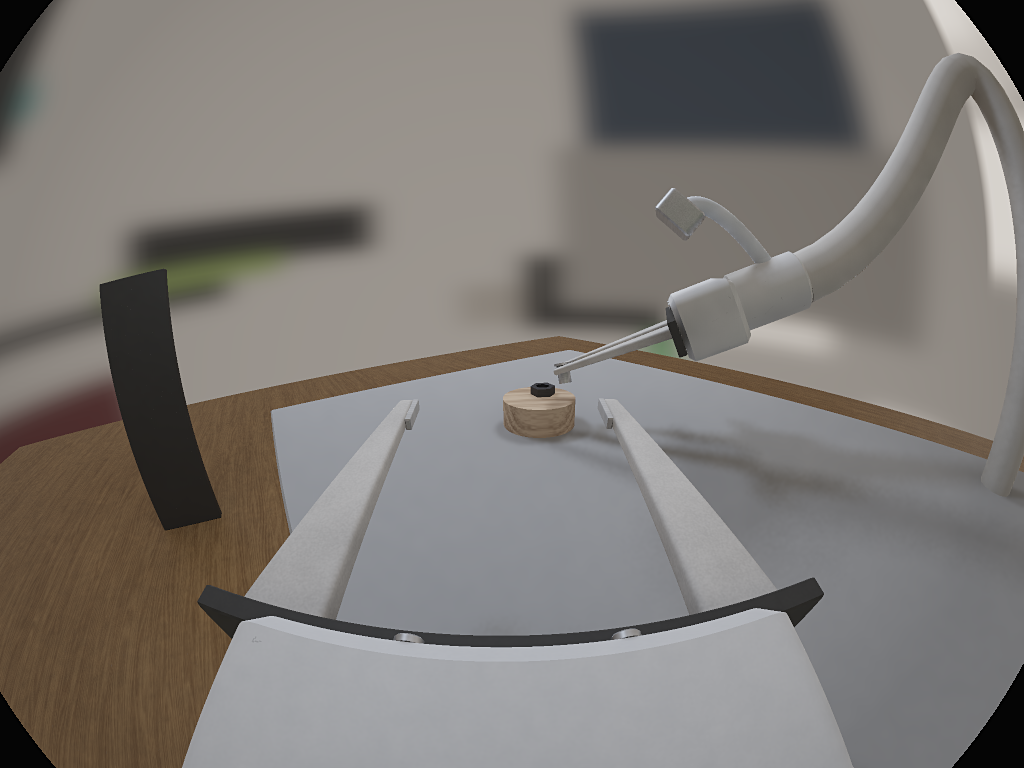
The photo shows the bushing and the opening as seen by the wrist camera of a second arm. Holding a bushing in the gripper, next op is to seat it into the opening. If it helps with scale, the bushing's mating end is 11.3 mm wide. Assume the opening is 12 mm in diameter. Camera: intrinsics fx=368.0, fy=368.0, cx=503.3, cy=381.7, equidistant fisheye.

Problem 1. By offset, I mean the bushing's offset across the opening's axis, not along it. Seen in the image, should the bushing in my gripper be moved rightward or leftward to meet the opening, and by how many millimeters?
Leftward, 20.6 mm

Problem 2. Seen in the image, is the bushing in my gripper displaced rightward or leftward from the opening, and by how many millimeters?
Rightward, 20.6 mm

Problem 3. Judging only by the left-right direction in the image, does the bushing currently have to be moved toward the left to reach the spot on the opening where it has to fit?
Yes

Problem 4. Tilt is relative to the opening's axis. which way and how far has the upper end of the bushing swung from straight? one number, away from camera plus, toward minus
+16°

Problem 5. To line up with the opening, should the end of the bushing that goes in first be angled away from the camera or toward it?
away

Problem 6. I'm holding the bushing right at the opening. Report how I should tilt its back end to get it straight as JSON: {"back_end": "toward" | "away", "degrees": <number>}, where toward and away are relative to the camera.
{"back_end": "toward", "degrees": 16}

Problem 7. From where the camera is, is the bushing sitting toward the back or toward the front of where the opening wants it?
front

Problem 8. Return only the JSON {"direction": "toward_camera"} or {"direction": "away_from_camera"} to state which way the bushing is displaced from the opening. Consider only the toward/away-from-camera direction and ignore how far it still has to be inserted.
{"direction": "toward_camera"}

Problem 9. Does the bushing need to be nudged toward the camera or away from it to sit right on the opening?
Away from it

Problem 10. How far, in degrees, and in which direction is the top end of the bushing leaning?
10° to the left

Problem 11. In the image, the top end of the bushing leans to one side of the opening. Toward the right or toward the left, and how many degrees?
Toward the left, 10°
